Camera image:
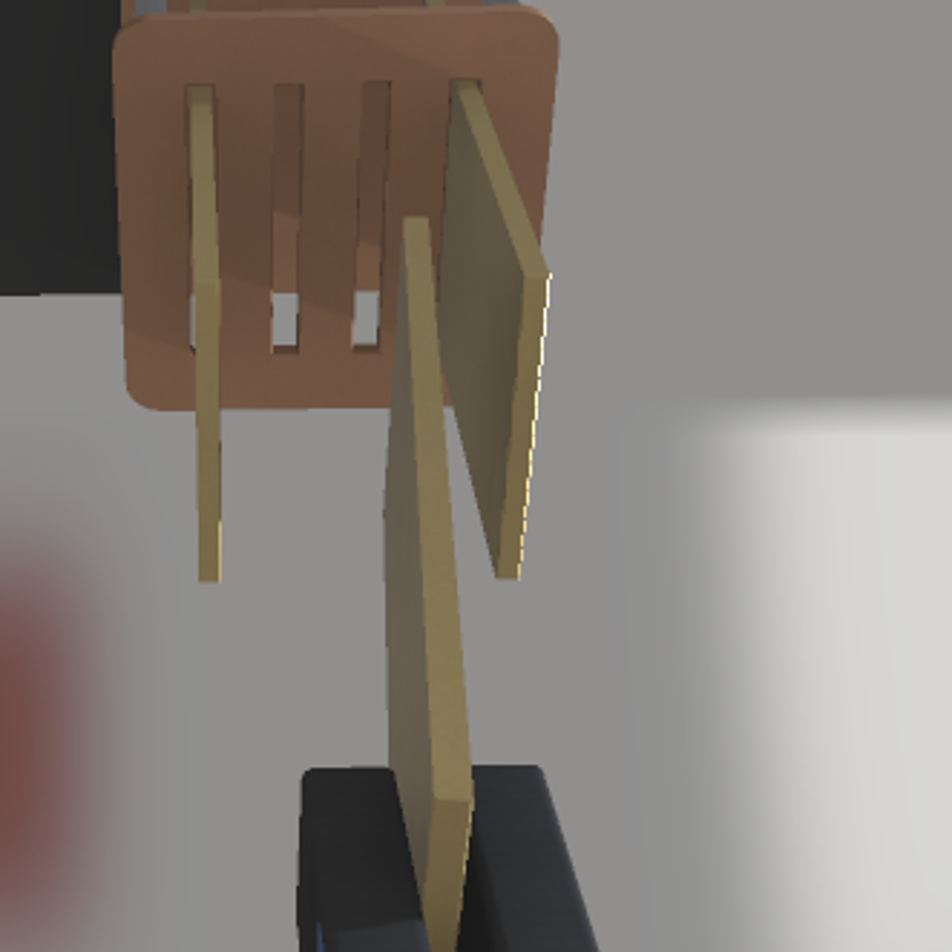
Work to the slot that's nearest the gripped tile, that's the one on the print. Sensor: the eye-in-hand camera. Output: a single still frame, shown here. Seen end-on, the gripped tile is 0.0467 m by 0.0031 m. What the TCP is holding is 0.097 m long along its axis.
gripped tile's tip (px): (404, 371)
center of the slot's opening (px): (371, 224)
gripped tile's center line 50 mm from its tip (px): (415, 622)
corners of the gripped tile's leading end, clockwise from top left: (403, 216), (428, 217), (405, 511), (383, 510)
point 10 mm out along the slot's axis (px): (377, 254)
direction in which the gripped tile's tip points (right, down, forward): [0.12, -0.50, 0.86]
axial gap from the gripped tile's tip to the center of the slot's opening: 44.5 mm
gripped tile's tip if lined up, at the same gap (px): (404, 378)
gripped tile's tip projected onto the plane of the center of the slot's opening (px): (371, 217)
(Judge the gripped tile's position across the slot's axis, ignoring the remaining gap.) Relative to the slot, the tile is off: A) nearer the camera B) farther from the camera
A
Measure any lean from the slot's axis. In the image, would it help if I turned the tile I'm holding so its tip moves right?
No
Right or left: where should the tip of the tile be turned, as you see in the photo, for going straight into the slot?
left
